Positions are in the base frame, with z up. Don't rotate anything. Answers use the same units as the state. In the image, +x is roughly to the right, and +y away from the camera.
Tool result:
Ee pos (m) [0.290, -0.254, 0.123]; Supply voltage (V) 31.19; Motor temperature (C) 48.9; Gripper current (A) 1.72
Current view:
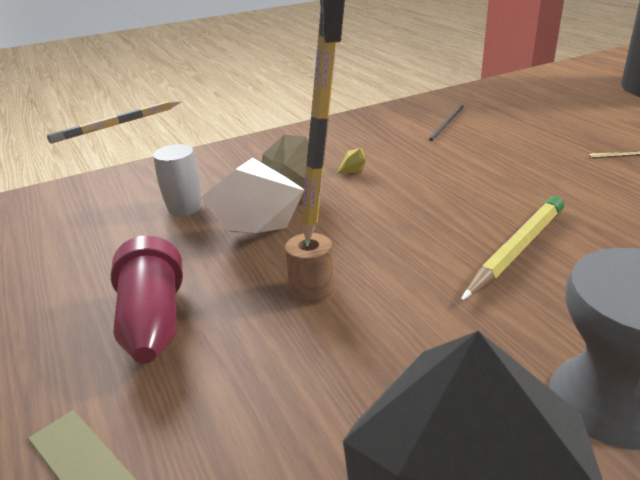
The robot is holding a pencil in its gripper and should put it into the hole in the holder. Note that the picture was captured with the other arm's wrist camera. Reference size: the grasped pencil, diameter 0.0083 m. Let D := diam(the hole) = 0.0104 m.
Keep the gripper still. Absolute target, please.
[0.290, -0.254, 0.123]
